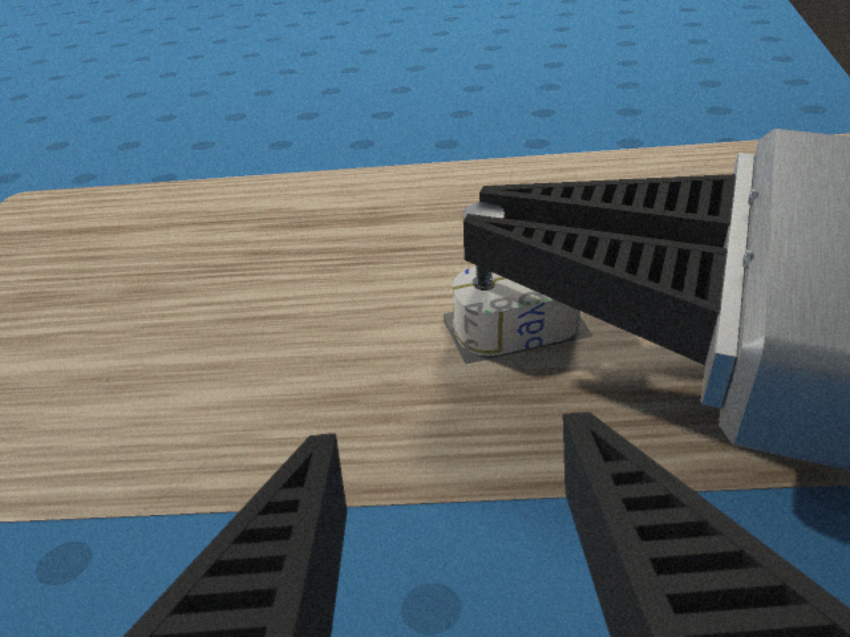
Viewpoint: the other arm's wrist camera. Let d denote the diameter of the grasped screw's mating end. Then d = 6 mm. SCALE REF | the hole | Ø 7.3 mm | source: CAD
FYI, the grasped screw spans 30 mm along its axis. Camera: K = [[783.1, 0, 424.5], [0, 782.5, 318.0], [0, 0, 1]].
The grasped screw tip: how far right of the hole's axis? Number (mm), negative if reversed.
-0.3
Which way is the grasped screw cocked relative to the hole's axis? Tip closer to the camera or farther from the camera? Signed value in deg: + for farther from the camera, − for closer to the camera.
0
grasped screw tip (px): (483, 282)
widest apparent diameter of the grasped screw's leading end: 16 px
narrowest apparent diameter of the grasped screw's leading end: 10 px
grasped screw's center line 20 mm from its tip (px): (483, 237)
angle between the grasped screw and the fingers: 90°
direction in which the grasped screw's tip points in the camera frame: [0.05, 0.75, 0.65]
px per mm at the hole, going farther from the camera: 1.7
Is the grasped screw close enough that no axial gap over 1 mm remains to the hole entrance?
yes
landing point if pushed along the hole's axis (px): (483, 283)
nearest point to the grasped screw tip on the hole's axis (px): (484, 282)
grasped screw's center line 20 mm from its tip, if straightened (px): (483, 237)
